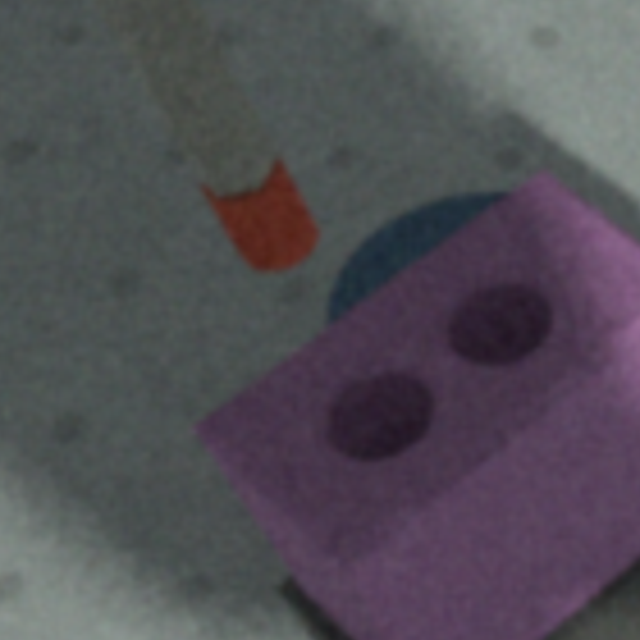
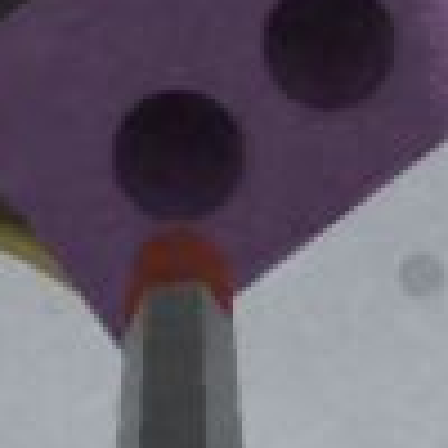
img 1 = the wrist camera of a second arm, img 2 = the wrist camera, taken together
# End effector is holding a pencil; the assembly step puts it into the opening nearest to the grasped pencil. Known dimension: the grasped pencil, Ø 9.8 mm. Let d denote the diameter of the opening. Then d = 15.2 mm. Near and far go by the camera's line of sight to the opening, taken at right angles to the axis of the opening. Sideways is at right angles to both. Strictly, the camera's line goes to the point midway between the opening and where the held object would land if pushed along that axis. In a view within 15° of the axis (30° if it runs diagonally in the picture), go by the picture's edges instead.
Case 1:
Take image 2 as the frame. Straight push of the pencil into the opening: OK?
Yes. It's lined up and straight, so slide it straight in.
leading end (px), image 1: (282, 247)
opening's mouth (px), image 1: (378, 411)
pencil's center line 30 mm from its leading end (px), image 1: (184, 71)
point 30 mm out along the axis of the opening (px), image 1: (301, 272)
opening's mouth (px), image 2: (178, 158)
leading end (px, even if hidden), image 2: (179, 275)
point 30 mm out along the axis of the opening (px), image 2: (179, 240)
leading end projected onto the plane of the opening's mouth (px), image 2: (178, 170)
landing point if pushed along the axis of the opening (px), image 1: (377, 419)
